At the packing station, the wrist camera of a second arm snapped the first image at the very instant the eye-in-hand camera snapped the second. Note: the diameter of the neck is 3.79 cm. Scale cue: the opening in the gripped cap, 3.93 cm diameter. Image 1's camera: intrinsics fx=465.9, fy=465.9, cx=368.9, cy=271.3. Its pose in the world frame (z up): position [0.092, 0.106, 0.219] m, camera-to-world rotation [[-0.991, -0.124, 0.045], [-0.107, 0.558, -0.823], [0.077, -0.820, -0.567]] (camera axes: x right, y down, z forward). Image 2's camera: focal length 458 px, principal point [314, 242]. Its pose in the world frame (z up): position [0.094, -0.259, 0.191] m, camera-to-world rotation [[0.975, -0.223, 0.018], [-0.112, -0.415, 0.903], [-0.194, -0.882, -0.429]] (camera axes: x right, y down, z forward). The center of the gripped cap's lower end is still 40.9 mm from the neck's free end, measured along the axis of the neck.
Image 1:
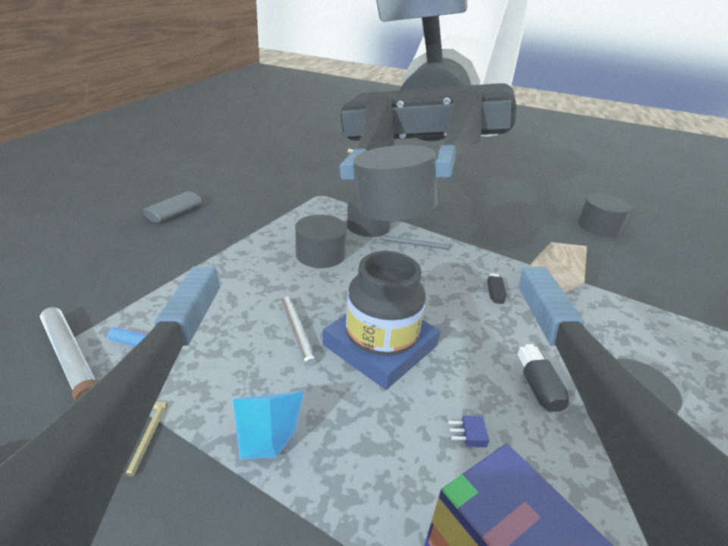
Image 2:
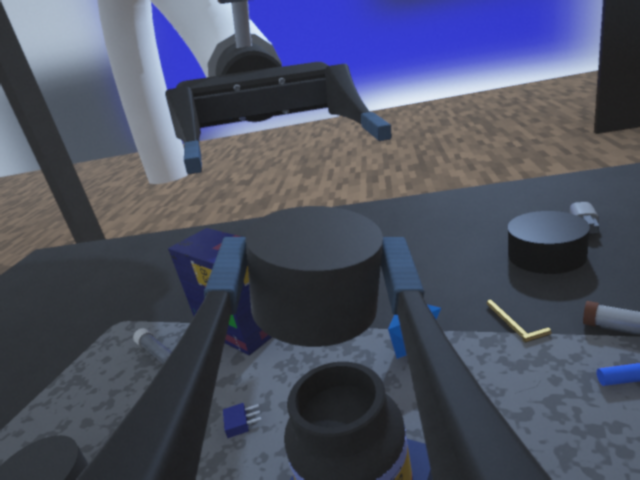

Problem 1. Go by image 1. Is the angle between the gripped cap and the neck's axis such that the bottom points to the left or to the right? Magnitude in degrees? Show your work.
Bottom at [397, 205]
20 mm back along its center line: [395, 170]
If it were straight, that would be at [402, 171]
The difference has a component of 7.1 px to the left
At about 1.9 px/mm, that's 7.1 / 1.9 = 3.7 mm
Its tail end leans asin(3.7 / 20) = 11° that way, so its bottom points to the right
Answer: 11° right

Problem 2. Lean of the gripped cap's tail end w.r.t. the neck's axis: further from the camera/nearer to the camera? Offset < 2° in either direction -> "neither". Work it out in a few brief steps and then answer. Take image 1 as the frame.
If it were straight, the gripped cap would be seen about 64° from end-on
It's seen about 69° from end-on
Its tail end leans 69 - 64 = 5° further from the camera, so its bottom points nearer to the camera
Answer: further

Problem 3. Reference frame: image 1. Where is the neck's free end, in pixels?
[390, 267]

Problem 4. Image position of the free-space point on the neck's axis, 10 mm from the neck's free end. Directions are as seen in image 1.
[392, 252]

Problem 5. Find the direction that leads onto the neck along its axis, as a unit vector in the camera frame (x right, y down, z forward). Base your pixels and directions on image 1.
[-0.08, 0.82, 0.57]

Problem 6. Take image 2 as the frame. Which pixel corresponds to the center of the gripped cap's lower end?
[314, 305]

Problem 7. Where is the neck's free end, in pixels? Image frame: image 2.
[335, 394]

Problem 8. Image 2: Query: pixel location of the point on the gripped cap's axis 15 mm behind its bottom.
[314, 267]

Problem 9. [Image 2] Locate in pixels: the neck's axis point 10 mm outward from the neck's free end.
[330, 374]

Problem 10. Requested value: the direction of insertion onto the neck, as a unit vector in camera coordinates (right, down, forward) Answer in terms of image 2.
[0.19, 0.88, 0.43]

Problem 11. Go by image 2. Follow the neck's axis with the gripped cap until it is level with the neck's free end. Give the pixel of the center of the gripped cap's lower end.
[335, 393]

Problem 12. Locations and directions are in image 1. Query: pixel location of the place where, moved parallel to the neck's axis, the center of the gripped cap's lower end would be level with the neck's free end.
[390, 267]
